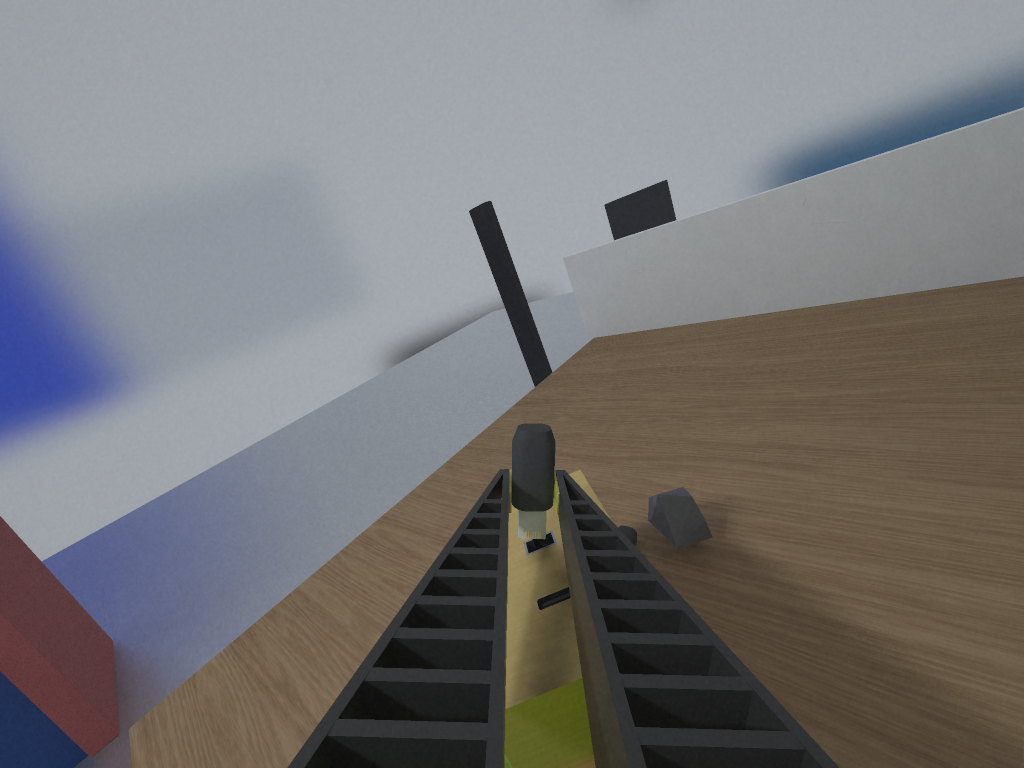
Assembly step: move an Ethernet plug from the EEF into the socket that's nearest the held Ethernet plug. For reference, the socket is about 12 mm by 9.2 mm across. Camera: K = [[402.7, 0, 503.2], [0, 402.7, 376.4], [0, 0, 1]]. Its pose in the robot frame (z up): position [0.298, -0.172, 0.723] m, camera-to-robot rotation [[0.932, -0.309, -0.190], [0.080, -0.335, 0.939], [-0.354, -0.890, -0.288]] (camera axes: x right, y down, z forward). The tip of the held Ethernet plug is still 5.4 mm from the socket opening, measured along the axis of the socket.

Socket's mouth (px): (539, 542)
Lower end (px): (531, 534)
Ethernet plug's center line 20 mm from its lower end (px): (532, 493)
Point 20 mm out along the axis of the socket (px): (524, 506)
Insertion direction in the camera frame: [0.35, 0.89, 0.29]
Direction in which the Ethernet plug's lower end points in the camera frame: [0.00, 0.96, 0.27]
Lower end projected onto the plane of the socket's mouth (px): (535, 544)
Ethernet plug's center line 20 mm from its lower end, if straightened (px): (515, 497)
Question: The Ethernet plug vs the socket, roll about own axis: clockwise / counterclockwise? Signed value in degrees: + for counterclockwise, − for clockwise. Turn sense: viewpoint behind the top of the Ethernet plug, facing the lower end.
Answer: -8.2
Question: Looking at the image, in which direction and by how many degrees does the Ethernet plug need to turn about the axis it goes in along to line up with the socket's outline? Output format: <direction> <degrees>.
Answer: counterclockwise 8.2
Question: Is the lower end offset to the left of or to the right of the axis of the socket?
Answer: Left
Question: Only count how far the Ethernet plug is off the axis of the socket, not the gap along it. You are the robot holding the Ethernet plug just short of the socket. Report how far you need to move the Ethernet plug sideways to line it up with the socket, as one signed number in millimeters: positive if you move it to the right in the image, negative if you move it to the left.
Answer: +1.9 mm
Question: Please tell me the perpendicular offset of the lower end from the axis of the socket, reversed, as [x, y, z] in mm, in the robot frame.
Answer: [1.9, 0.1, 0.0]
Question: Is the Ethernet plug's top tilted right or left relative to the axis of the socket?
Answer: Right
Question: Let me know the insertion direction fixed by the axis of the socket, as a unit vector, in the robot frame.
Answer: [0.00, 0.00, -1.00]
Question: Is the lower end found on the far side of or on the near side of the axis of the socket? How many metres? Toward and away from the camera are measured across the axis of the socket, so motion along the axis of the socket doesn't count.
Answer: 0.0005 m to the far side
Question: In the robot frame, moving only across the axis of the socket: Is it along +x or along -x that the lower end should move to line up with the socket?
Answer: +x
